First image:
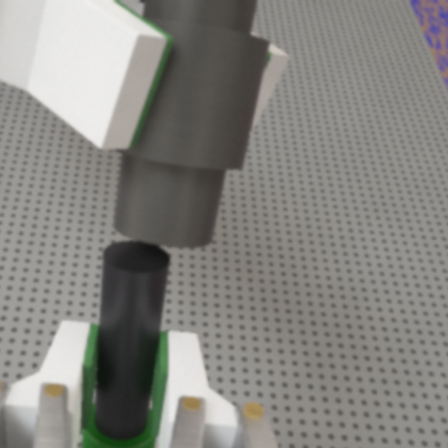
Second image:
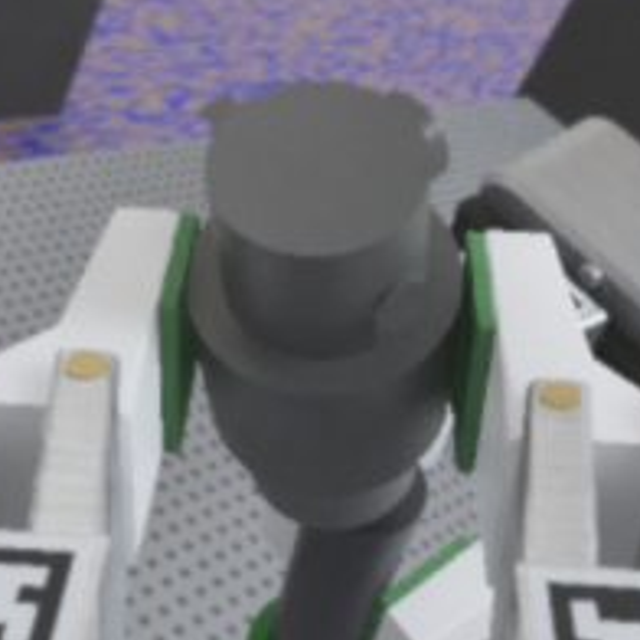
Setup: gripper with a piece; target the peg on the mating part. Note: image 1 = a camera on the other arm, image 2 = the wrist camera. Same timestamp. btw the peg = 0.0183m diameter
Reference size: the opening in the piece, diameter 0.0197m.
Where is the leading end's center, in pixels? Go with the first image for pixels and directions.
(162,233)
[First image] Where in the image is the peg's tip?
(136,255)
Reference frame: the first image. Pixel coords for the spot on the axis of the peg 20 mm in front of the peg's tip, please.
(143,183)
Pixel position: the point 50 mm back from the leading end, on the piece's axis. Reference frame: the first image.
(197,19)
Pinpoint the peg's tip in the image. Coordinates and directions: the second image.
(371,483)
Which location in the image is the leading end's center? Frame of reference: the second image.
(332,448)
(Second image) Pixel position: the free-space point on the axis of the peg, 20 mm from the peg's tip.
(397,412)
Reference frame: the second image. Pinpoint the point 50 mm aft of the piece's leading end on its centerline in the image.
(322,260)
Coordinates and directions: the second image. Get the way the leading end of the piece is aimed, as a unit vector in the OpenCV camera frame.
[0.02, 0.60, 0.80]
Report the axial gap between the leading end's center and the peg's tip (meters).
0.0054 m
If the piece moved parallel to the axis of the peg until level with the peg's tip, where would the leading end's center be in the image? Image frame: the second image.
(327,466)
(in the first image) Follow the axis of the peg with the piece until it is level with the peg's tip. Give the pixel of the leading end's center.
(160,251)
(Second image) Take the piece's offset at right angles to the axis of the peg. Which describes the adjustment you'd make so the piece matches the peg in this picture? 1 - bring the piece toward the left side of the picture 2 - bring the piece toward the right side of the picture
2
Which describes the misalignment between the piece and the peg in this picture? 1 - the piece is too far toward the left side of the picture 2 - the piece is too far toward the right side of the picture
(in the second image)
1
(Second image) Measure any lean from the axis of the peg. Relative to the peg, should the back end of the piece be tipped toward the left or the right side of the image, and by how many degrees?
Toward the right side, 9 degrees
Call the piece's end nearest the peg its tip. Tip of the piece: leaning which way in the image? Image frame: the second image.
Right
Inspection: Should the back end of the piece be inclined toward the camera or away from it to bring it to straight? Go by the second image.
The back end should be inclined 8° away from the camera.
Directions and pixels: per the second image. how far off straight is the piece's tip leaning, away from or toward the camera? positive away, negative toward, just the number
+8°
